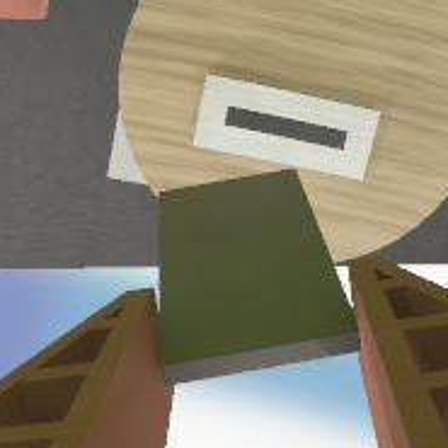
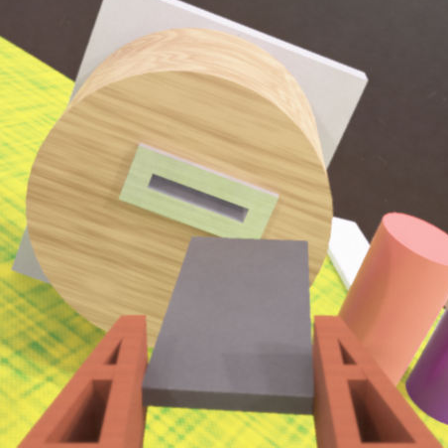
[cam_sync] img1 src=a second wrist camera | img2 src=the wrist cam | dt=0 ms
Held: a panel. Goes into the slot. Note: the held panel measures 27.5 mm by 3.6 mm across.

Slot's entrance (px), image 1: (286, 127)
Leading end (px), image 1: (228, 187)
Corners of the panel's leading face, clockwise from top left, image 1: (158, 191), (294, 167), (297, 184), (161, 208)
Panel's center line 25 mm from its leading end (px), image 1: (238, 241)
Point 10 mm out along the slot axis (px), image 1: (289, 137)
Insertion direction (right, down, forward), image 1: [-0.02, -0.41, 0.91]
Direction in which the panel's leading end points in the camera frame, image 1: [-0.09, -0.49, 0.87]
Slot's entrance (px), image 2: (198, 198)
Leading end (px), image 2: (249, 245)
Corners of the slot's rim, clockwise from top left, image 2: (152, 173), (249, 208), (243, 223), (146, 187)
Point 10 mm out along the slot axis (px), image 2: (195, 214)
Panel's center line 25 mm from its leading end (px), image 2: (242, 293)
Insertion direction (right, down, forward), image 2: [0.03, -0.30, 0.95]
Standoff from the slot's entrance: 31.3 mm
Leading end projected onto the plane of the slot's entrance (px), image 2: (250, 189)
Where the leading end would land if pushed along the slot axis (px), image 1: (227, 149)

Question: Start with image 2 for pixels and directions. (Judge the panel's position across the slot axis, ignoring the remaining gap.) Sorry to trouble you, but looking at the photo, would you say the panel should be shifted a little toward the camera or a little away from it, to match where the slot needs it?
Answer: away

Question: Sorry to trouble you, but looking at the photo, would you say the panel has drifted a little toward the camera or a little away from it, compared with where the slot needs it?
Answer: toward

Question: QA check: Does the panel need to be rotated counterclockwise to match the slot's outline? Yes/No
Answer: No

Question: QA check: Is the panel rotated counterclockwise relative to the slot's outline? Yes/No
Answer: Yes

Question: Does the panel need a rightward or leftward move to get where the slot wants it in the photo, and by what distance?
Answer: Leftward, 14.1 mm

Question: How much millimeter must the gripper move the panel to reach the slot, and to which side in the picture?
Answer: 14.1 mm to the left

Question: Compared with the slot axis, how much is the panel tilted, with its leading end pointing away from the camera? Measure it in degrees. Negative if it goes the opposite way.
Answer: 5.5

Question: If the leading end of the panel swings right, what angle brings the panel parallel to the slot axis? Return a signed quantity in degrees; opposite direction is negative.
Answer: -3.4

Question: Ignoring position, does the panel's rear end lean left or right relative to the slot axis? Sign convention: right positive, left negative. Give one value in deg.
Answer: -3.4

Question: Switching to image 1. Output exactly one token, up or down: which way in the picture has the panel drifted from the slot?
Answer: down

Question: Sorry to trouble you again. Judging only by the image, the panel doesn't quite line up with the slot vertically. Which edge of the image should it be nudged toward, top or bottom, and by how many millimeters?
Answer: Top, 5.1 mm
